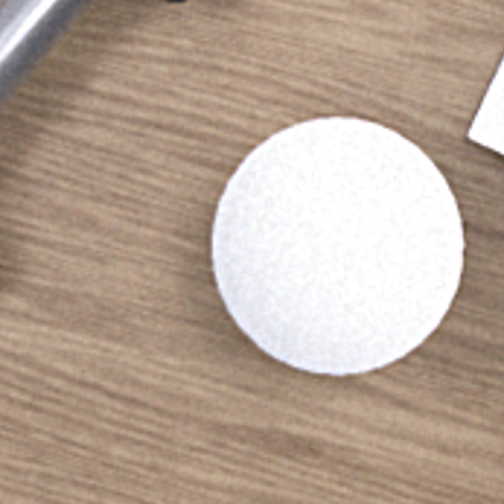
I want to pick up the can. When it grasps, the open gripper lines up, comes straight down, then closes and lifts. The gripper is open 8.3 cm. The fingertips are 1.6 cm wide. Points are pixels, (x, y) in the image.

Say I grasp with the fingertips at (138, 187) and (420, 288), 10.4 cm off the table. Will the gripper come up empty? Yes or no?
Yes
